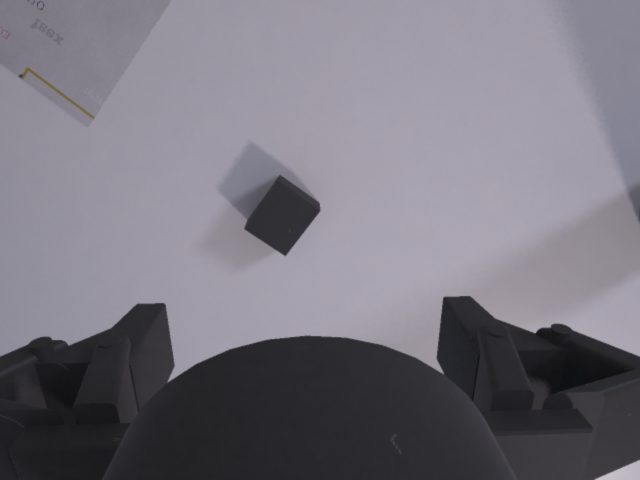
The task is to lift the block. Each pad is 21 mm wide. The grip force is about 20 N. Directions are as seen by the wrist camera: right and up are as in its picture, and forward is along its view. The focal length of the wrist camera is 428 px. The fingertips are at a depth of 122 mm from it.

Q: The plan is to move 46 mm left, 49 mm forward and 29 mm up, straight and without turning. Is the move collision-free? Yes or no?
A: Yes

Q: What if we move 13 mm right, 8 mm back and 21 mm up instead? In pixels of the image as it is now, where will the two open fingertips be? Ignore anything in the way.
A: (209, 262) and (495, 257)

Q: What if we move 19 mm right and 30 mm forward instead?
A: (254, 317) and (470, 312)
